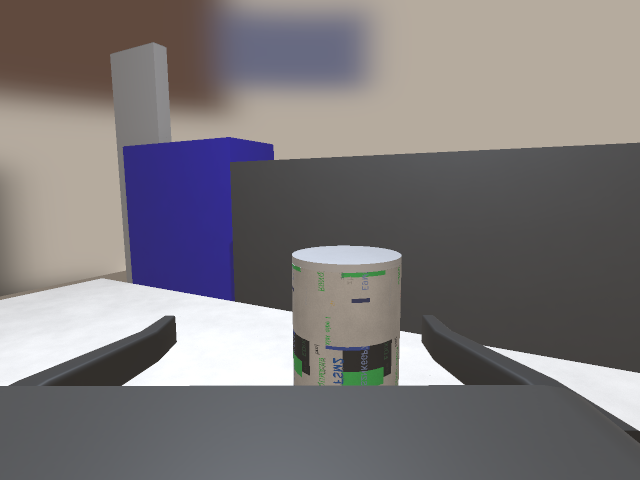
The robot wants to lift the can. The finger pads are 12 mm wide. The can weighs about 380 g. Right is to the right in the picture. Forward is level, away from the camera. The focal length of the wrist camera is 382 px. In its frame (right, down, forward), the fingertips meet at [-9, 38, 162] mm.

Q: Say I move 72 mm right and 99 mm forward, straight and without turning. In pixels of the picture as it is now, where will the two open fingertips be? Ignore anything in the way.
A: [336, 275] and [489, 275]

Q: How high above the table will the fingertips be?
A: 95 mm

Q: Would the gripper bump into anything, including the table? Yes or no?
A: Yes

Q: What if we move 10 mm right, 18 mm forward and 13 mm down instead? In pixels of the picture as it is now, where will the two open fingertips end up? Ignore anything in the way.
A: [213, 342] and [432, 341]
